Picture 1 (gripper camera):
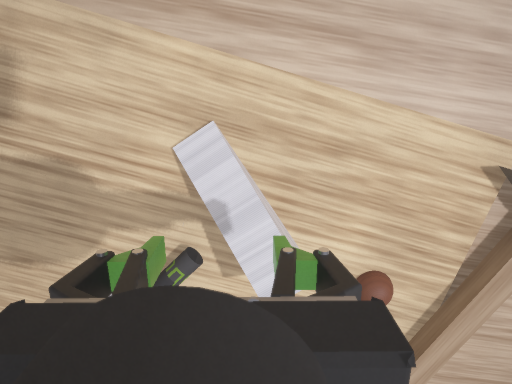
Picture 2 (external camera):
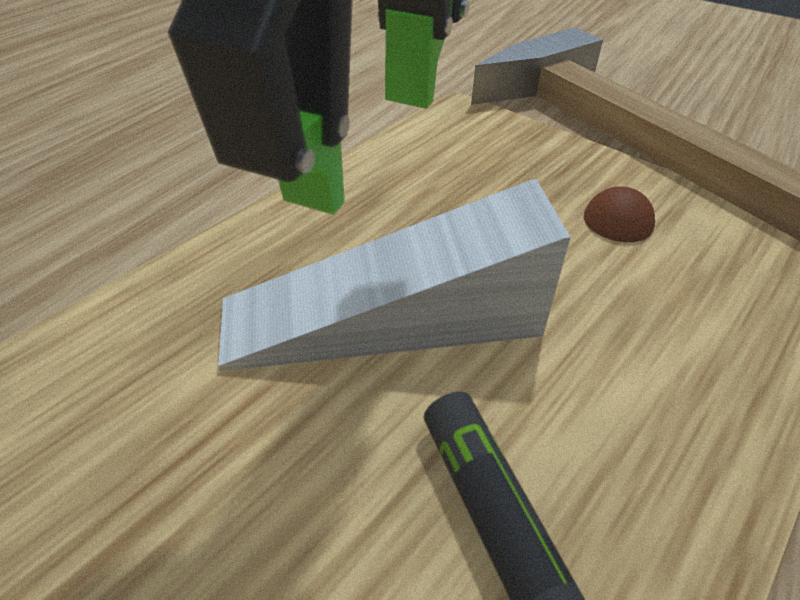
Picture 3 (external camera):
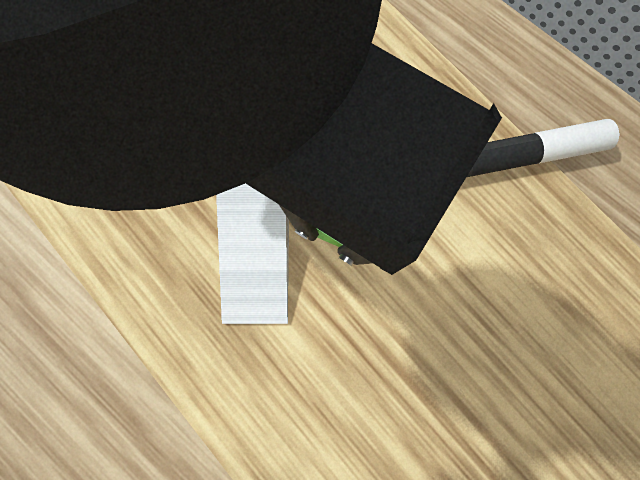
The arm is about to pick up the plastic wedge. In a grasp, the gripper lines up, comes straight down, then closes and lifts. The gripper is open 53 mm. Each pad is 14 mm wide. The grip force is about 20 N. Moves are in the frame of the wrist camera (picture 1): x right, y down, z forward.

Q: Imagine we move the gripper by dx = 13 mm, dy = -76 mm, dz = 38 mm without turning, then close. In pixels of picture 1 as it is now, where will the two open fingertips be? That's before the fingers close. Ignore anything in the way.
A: (204, 112) and (291, 112)

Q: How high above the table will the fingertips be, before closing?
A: 17 mm

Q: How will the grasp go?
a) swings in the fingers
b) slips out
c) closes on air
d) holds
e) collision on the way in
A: c
